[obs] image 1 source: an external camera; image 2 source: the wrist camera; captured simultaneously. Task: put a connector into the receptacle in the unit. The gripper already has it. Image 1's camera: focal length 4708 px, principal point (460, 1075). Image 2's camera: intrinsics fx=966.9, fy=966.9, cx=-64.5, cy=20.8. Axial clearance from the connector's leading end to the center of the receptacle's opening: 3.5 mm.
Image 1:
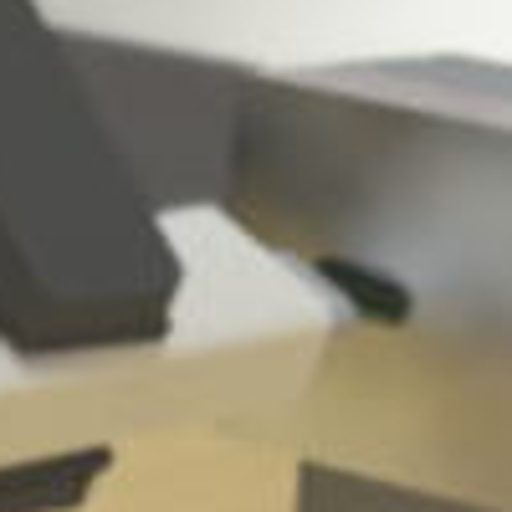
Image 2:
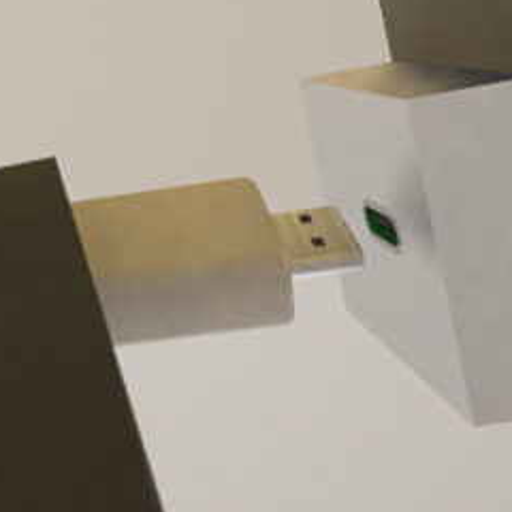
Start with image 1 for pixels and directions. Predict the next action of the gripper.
Turn the connector 23.5 deg anticlockwise, as seen from its rear end. Shift the connector 1 mm nearer to the camera. Then guide it straight in.
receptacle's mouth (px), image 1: (361, 292)
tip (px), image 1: (316, 291)
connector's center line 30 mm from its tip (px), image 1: (30, 347)
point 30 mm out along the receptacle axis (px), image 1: (76, 333)
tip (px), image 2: (348, 236)
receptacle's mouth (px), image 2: (381, 225)
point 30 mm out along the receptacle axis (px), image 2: (66, 279)
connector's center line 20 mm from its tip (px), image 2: (133, 265)
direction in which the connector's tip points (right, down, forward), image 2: [0.98, -0.17, -0.12]
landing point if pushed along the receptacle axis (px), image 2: (386, 229)
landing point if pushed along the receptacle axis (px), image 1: (347, 287)
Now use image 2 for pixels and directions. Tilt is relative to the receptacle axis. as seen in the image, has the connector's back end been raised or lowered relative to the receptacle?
it's been raised.
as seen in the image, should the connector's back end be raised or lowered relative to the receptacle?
it should be lowered.
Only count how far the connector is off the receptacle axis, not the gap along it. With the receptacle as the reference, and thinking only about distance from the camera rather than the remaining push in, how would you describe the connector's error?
Closer to the camera than the target
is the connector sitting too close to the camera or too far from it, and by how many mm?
too close to the camera, 1 mm
